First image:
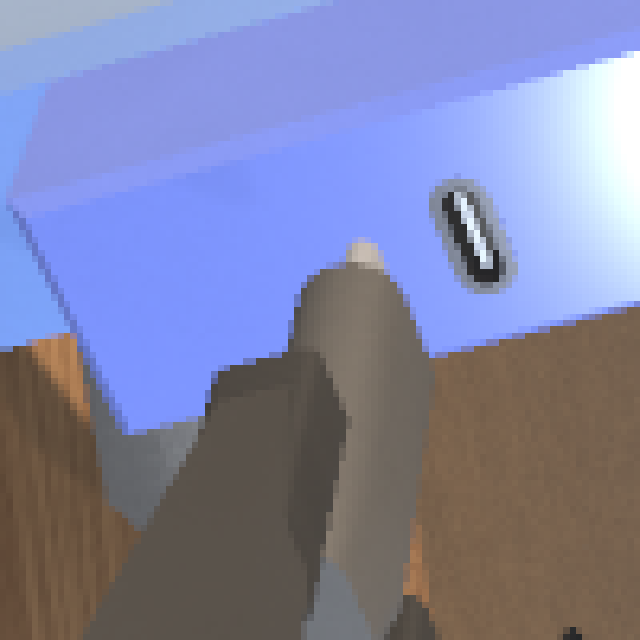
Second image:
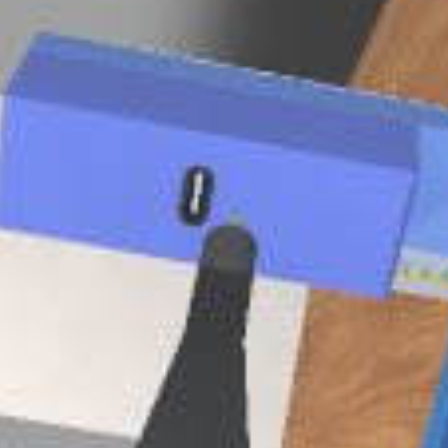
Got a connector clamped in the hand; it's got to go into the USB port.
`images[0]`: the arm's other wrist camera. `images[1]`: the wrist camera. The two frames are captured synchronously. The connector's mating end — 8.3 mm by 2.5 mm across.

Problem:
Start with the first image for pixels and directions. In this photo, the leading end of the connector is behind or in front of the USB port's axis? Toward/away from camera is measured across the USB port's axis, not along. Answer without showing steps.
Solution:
behind
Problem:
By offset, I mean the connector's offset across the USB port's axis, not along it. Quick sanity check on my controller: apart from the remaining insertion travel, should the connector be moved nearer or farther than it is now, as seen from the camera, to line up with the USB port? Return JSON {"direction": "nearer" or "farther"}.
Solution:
{"direction": "nearer"}
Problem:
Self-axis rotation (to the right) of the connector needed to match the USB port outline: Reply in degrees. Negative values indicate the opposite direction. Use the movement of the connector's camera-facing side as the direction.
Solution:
-1
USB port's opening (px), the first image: x=473, y=236
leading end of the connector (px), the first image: x=376, y=286
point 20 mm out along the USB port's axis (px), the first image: x=457, y=394
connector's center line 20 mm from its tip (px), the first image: x=347, y=443
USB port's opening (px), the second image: x=196, y=196
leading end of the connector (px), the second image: x=231, y=236
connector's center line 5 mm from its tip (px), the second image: x=228, y=254
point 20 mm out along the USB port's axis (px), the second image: x=180, y=262
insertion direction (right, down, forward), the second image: [0.02, -0.46, 0.89]
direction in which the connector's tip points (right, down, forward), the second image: [0.03, -0.49, 0.87]
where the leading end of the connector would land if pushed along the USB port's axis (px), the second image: x=235, y=215
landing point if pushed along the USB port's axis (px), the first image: x=384, y=237
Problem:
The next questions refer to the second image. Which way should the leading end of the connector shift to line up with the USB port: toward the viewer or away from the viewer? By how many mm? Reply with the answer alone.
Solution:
2 mm toward
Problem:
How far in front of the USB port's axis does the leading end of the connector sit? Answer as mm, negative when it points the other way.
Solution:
-2
